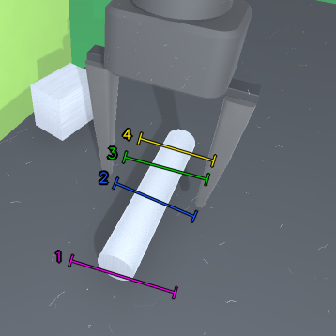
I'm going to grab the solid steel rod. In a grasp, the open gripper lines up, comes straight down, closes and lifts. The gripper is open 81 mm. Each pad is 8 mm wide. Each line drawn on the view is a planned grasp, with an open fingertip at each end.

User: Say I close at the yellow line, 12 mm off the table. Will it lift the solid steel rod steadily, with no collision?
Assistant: No
